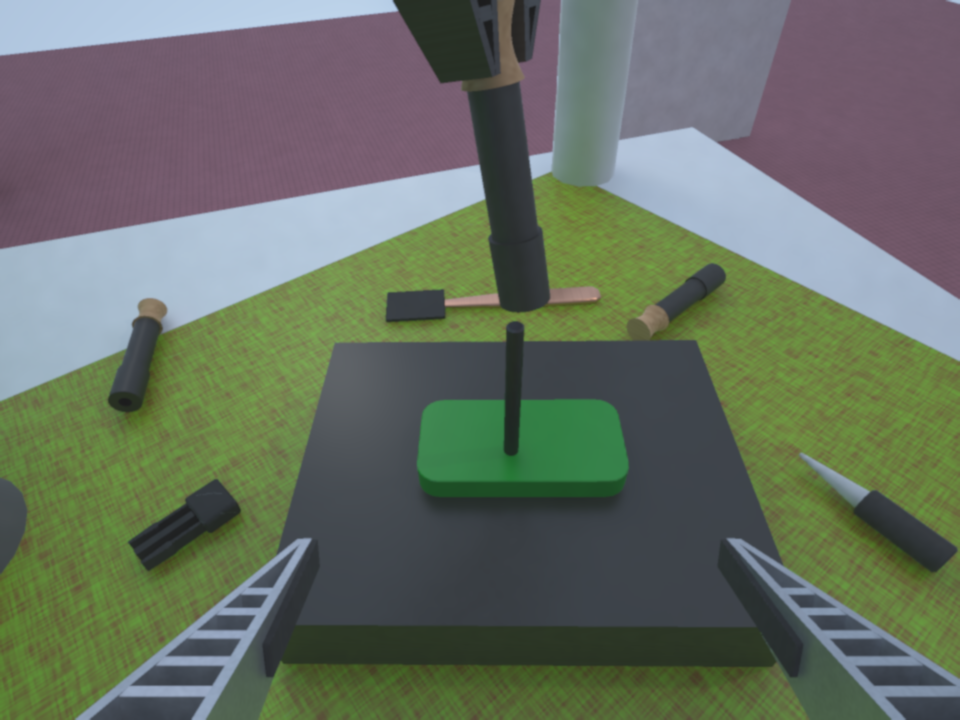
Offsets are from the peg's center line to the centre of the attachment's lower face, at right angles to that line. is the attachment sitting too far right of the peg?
yes
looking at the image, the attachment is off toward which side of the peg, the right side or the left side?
the right side
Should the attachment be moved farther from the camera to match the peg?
No
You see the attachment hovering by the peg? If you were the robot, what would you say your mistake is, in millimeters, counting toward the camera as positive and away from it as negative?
-2 mm
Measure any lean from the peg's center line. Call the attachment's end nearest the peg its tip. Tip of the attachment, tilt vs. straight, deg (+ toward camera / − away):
10°
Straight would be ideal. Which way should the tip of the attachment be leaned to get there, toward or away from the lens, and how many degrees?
Away from the lens, 10°
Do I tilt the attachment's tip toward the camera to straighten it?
No.
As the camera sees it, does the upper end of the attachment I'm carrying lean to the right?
No
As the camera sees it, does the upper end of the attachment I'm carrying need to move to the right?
Yes
